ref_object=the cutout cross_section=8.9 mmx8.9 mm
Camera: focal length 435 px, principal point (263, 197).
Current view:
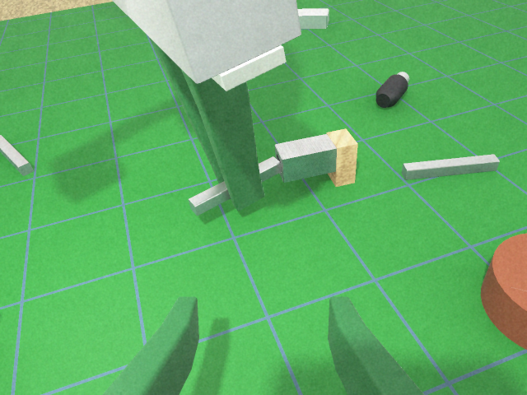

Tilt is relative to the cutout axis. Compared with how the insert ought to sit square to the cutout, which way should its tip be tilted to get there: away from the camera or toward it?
Toward it
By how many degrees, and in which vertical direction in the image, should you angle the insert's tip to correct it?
14° down
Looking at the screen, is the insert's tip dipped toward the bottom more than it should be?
No
